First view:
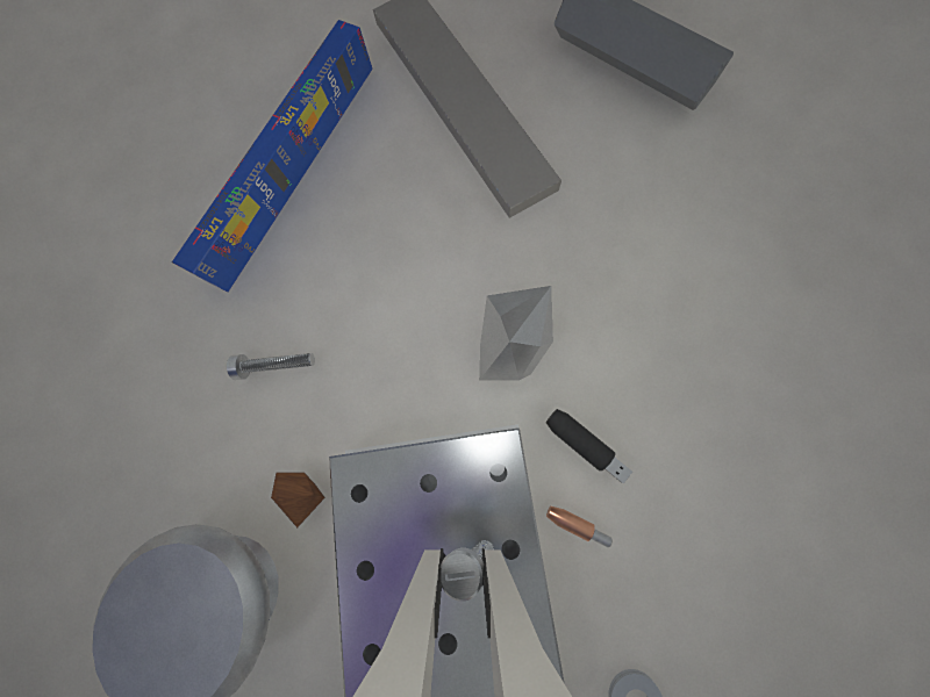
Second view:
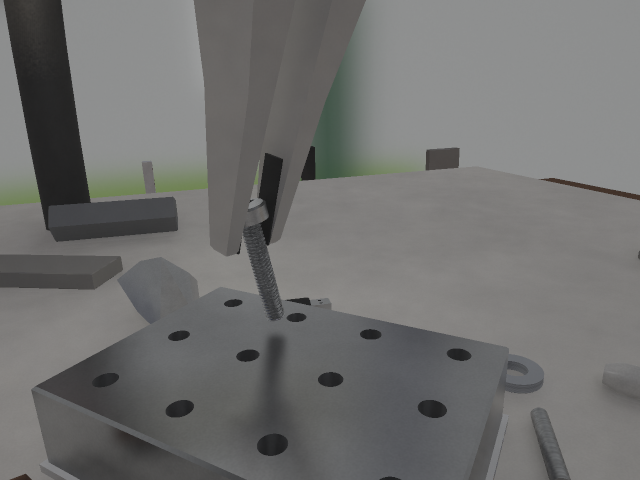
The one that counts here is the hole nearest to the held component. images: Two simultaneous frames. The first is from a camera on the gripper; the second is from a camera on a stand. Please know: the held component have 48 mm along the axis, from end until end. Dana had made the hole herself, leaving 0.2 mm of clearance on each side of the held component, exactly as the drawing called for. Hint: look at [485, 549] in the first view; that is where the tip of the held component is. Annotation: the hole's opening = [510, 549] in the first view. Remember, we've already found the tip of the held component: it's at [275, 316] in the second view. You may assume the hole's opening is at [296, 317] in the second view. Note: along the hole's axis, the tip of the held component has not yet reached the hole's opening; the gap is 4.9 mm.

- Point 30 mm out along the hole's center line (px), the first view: [515, 571]
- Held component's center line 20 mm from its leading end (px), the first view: [476, 558]
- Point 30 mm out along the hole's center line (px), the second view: [293, 250]
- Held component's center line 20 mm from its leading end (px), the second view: [263, 272]
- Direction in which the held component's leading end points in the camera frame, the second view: [0.20, 0.91, 0.37]
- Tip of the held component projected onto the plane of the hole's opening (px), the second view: [276, 327]
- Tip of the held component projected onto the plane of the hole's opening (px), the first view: [485, 546]
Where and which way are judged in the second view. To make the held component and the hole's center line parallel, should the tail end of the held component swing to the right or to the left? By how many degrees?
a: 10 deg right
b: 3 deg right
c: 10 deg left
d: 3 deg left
a
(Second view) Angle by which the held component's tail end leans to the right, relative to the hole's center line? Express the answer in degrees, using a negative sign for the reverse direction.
-10
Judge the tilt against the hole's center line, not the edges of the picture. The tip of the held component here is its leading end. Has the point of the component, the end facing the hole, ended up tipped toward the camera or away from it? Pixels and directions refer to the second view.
Away from it
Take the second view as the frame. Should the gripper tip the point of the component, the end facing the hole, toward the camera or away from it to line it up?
Toward the camera
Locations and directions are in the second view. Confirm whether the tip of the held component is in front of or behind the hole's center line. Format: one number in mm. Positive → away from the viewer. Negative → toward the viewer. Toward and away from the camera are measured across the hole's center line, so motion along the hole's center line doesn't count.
-7.8
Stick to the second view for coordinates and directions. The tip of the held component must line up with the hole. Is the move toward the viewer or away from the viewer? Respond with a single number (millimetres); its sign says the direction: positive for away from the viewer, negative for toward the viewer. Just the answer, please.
7.8
